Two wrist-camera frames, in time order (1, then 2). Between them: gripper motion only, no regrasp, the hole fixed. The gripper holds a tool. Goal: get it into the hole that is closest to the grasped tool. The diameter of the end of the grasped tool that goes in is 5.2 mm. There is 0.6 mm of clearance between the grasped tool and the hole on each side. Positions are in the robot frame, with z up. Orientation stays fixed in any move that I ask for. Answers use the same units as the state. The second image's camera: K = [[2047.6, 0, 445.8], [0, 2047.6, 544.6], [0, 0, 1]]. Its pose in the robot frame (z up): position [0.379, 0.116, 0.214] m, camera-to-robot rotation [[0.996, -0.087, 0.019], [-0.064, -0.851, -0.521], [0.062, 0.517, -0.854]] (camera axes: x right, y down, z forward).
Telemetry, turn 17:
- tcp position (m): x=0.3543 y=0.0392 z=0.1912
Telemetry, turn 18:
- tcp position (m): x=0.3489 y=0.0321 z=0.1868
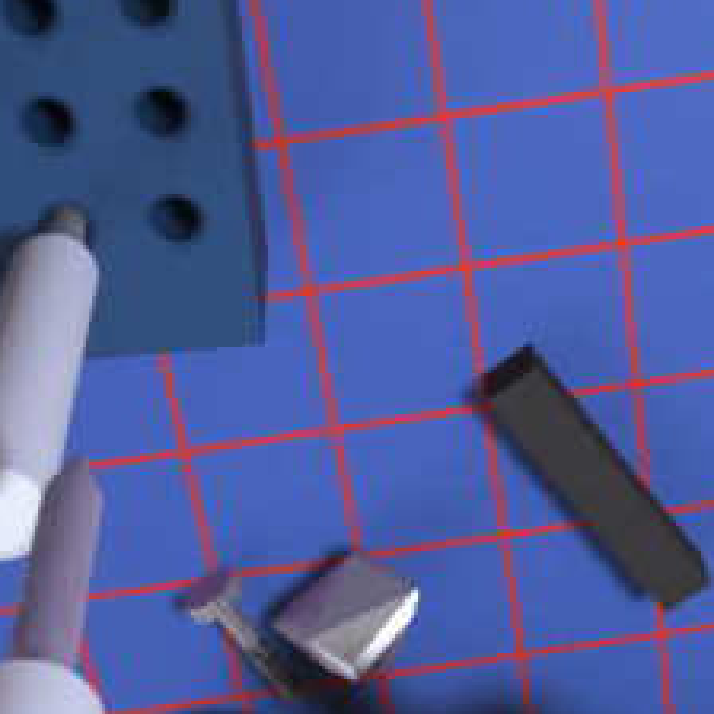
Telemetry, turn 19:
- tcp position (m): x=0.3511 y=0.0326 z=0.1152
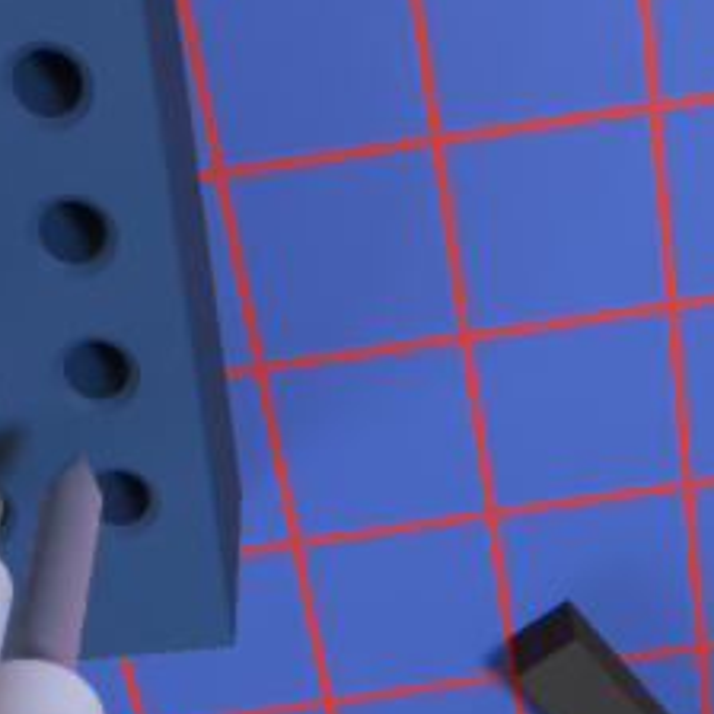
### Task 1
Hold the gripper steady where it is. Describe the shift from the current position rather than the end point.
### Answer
x=0.0000 y=0.0000 z=0.0000
